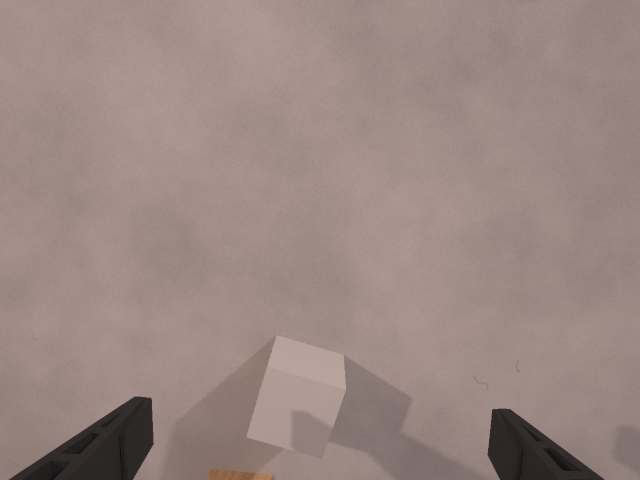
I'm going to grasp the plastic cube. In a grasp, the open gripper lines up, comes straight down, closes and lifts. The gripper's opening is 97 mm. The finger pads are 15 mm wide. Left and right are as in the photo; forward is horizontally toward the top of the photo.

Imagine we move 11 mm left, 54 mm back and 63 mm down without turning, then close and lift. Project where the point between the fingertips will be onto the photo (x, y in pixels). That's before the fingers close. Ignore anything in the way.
(298, 454)

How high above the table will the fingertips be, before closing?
10 mm

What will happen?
The fingers miss it, and close on air.
